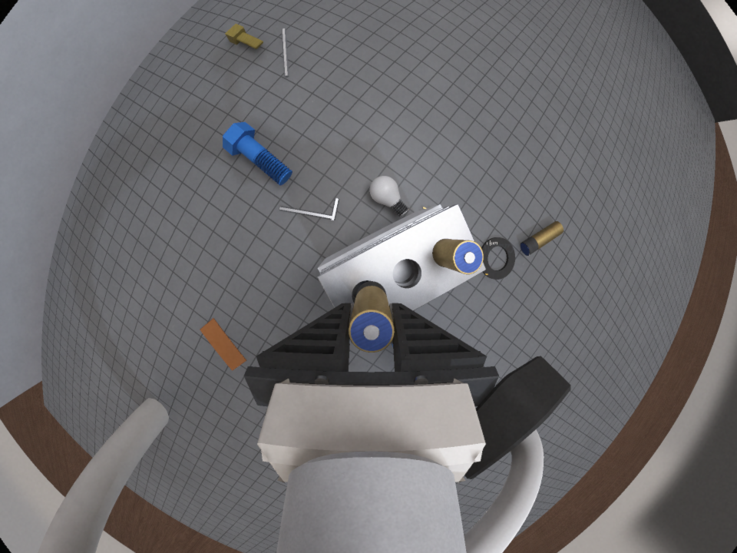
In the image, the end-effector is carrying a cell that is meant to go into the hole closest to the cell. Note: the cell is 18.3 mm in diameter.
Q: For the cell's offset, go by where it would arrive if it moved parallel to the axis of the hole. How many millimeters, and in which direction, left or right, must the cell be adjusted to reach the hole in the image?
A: 2.7 mm, left
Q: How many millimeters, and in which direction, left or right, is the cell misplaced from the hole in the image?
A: 2.7 mm, right
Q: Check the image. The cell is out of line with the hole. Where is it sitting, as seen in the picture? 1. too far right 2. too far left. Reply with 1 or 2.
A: 1
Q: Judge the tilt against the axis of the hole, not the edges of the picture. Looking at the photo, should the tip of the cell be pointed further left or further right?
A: It should be pointed further left.
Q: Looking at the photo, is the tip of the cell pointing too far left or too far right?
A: It's pointing too far right.
